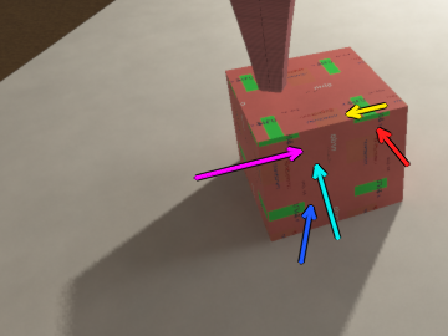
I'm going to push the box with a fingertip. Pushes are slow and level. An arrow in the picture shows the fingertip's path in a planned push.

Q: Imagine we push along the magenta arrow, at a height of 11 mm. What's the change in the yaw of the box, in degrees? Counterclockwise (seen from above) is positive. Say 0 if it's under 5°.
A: -25
